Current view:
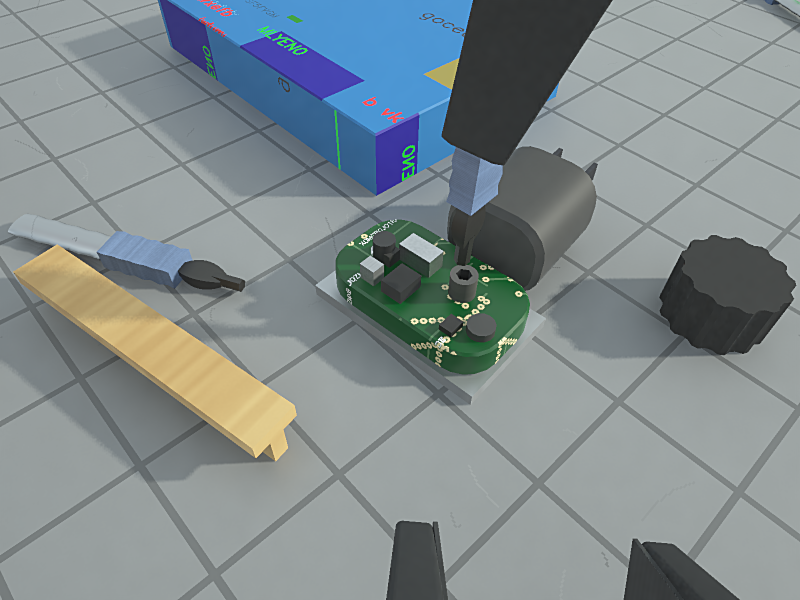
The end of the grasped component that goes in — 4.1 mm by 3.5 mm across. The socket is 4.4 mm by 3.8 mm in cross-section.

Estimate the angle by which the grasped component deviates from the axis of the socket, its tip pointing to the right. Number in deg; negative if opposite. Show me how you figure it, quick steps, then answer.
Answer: Tip at [461, 261]
20 mm back along its center line: [472, 197]
If it were straight, that would be at [469, 197]
The difference has a component of 2.6 px to the right
At about 4.46 px/mm, that's 2.6 / 4.46 = 0.6 mm
Its rear end leans asin(0.6 / 20) = 2° that way, so its tip points to the left
Answer: -2

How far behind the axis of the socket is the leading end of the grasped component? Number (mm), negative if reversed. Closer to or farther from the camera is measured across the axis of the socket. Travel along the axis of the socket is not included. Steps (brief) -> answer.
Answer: Tip at [461, 261], socket at [464, 274]
Gap along the axis ≈ 6.6 mm
Pushed straight in, it lands at [459, 279]
Its miss has a component of 5.2 px toward the viewer
Scale that way ≈ 2.77 px/mm
Offset = 5.2 / 2.77 = 1.9 mm
Answer: -1.9

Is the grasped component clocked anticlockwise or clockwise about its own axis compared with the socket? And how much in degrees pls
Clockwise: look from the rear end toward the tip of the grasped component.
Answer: 0°

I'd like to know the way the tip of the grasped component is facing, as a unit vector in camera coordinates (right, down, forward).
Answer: [-0.05, 0.66, 0.75]

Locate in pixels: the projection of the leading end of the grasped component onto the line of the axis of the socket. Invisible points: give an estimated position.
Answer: [466, 256]
